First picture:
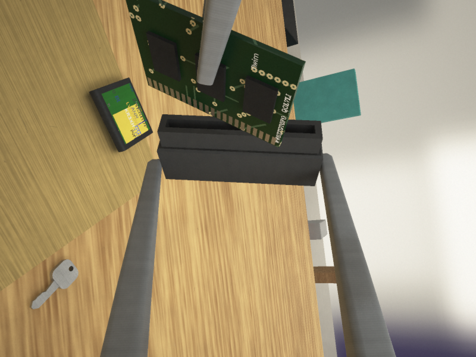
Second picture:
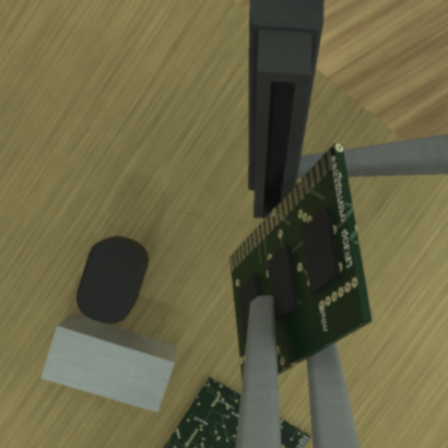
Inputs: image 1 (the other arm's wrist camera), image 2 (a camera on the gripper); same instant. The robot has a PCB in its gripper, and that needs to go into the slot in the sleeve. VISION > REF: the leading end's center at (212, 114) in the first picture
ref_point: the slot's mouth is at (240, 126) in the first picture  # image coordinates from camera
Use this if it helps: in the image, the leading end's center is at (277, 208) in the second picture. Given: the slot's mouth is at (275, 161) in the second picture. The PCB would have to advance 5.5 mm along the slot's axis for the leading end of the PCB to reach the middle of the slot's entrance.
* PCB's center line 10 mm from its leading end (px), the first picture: (212, 91)
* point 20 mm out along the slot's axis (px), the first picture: (239, 72)
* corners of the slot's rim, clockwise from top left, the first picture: (167, 118), (314, 125), (315, 133), (165, 127)
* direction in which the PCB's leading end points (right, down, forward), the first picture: [-0.07, 0.45, 0.89]
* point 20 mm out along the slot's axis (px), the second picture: (272, 264)
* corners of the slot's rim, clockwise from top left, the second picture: (270, 81), (295, 82), (279, 215), (262, 214)
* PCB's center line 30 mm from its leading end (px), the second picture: (296, 355)
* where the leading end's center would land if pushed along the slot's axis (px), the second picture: (278, 182)
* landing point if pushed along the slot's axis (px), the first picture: (213, 126)
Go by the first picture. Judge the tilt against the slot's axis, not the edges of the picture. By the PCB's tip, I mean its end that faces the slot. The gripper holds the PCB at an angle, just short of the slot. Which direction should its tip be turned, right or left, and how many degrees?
Right, 3 degrees
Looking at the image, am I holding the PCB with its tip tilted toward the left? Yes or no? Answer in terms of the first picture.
Yes
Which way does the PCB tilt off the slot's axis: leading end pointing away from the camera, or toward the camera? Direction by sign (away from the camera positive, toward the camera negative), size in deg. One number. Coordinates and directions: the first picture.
9
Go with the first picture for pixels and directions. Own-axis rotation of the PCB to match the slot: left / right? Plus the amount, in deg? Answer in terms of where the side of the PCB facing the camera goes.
right, 24°
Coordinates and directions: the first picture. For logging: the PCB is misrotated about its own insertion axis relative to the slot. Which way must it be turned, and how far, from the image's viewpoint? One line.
counterclockwise 24 degrees
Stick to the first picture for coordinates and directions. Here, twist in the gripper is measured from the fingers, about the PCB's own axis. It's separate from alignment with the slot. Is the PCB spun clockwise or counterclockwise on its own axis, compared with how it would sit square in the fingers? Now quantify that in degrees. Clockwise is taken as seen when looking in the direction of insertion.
clockwise, 29°
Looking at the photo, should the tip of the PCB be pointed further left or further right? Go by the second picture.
It should be pointed further right.
